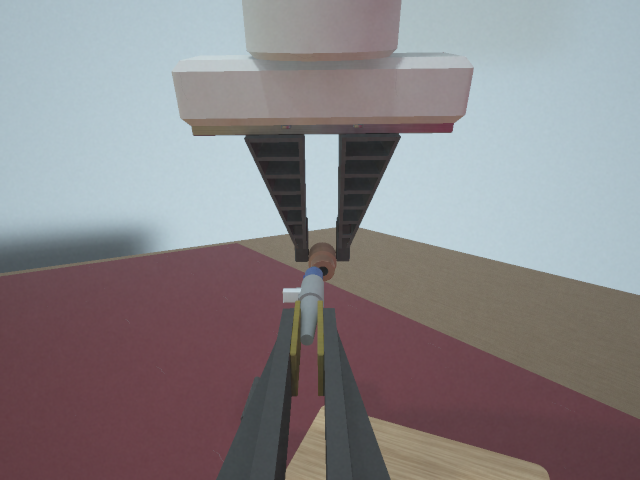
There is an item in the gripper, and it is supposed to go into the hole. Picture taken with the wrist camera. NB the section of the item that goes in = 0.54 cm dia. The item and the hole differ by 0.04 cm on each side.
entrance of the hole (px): (322, 271)
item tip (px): (314, 270)
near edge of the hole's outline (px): (322, 266)
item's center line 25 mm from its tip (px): (312, 291)
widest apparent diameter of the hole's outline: 11 px
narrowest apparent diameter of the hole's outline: 10 px
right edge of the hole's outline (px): (328, 271)
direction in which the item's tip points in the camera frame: [0.05, -0.35, 0.94]
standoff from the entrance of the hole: 0.30 cm
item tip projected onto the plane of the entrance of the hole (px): (314, 267)
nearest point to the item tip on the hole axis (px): (322, 273)
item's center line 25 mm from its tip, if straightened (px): (314, 293)
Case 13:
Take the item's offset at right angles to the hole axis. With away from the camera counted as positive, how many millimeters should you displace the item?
2.4 mm
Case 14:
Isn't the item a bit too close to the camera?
Yes
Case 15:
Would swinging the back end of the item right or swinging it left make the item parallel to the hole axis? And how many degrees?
2° right
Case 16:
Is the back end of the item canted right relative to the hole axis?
no
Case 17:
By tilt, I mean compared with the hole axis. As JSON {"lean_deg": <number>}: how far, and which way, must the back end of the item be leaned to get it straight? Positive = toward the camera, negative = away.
{"lean_deg": -3}
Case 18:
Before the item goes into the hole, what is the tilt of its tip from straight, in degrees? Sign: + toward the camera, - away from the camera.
-3°
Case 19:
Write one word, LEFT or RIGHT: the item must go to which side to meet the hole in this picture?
RIGHT
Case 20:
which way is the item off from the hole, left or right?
left
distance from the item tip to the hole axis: 0.52 cm
